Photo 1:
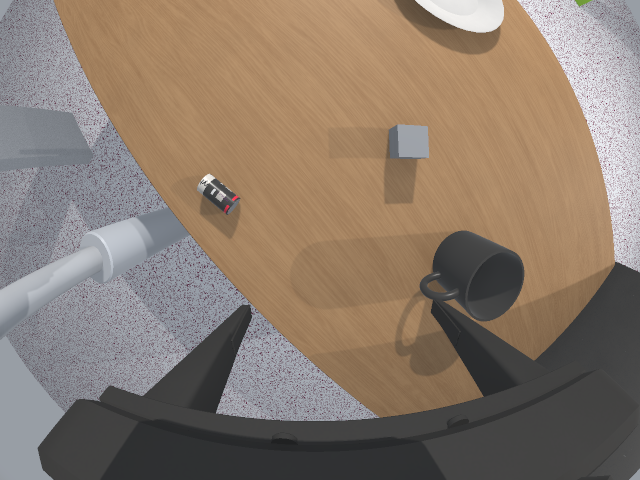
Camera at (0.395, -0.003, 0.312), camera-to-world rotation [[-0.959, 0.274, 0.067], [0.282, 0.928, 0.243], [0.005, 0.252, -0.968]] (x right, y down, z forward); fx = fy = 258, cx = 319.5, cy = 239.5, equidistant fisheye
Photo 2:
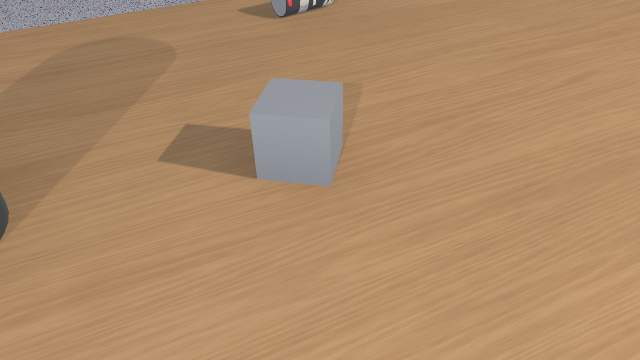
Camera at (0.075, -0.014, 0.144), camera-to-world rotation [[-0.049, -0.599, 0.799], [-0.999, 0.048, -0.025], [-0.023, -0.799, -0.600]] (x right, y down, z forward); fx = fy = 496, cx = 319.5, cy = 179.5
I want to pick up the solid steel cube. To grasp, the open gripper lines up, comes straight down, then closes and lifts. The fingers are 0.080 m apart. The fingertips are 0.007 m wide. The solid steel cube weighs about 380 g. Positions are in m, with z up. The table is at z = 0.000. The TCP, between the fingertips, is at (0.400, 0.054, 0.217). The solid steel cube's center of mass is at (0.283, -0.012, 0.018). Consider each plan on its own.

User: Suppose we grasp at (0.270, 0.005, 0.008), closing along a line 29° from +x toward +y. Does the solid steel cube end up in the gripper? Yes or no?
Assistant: No

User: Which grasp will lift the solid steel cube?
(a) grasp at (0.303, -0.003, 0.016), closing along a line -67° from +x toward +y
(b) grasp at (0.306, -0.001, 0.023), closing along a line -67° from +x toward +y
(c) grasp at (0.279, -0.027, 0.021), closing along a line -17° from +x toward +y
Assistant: (c)

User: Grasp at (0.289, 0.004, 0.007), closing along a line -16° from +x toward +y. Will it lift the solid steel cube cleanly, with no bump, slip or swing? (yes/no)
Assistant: yes

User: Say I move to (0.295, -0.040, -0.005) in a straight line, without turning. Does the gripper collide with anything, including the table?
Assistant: Yes.

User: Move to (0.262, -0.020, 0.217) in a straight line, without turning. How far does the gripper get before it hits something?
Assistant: All the way

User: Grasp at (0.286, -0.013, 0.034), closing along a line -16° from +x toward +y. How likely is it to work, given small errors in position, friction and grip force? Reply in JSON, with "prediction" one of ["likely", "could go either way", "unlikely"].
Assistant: {"prediction": "could go either way"}

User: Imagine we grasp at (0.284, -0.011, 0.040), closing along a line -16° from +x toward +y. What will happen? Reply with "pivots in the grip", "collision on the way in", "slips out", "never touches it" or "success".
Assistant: never touches it

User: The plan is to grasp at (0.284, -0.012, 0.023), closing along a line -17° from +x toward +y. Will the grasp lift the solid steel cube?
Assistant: Yes.

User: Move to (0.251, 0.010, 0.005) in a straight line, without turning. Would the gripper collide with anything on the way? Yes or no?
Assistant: Yes

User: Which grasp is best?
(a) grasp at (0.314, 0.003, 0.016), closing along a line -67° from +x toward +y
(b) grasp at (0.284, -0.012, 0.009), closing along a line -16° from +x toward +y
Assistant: (b)

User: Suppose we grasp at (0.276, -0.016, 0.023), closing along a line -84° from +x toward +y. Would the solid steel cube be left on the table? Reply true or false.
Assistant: false

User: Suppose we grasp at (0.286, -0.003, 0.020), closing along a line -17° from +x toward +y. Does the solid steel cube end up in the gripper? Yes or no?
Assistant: Yes
